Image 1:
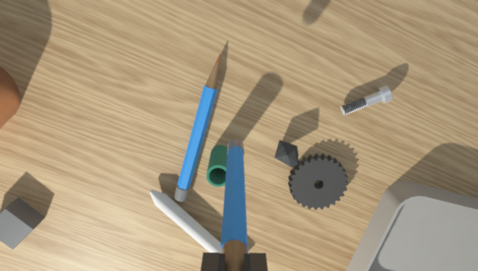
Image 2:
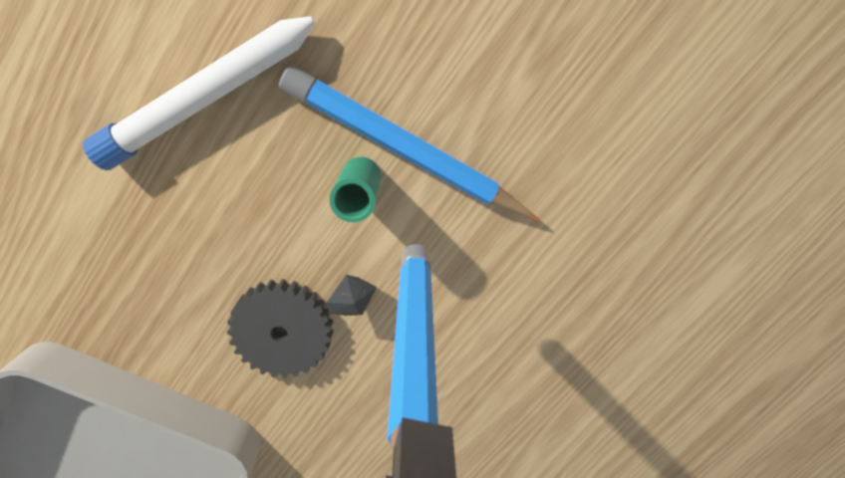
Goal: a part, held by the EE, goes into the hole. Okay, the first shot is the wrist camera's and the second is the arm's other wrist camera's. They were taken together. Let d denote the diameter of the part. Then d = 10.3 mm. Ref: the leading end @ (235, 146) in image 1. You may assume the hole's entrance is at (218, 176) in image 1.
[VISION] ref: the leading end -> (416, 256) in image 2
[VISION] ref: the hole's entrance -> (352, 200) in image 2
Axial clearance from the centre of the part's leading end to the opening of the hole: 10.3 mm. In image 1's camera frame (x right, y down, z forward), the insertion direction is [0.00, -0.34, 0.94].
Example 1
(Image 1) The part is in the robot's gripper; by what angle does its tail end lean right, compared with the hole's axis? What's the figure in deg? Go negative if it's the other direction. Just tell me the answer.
0
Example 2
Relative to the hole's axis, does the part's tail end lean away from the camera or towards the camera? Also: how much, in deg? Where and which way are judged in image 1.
0°
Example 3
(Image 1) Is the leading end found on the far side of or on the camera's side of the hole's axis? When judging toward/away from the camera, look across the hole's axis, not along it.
camera's side
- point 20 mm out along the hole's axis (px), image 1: (216, 190)
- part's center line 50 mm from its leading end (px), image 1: (235, 184)
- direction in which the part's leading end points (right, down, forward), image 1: [0.00, -0.34, 0.94]
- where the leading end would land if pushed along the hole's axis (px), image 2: (416, 246)
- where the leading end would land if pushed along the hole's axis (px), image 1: (235, 140)
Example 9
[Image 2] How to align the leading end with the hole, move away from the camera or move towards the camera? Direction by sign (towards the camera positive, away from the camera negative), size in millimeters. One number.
13.4
